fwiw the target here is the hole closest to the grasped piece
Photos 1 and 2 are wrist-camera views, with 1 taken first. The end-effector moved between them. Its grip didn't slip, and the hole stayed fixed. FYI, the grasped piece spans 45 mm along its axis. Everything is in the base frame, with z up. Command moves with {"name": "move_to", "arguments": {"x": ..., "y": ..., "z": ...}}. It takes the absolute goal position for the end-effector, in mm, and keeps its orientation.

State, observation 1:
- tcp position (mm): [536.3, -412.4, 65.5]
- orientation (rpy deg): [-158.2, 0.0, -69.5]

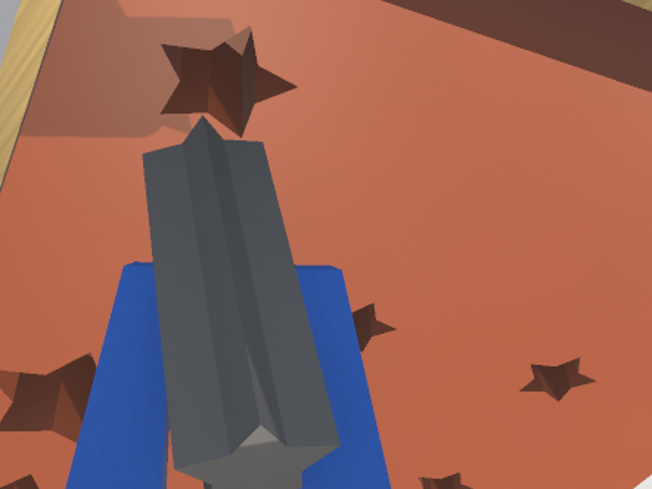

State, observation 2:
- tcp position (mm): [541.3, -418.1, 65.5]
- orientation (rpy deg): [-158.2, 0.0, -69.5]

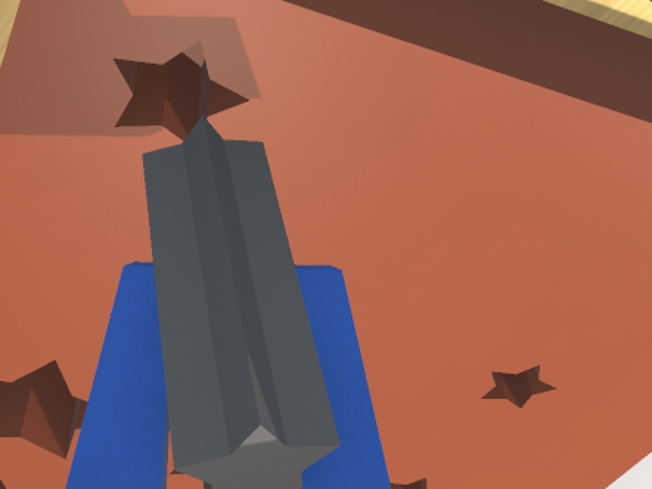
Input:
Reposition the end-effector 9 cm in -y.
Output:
{"name": "move_to", "arguments": {"x": 541.3, "y": -508.1, "z": 65.5}}

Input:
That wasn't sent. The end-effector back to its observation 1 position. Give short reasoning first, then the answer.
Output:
Now at [541.3, -418.1, 65.5]
Move by [-5.0, 5.7, 0.0]
x: 541.3 - 5.0 = 536.3
y: -418.1 + 5.7 = -412.4
z: 65.5 + 0.0 = 65.5
Answer: {"name": "move_to", "arguments": {"x": 536.3, "y": -412.4, "z": 65.5}}
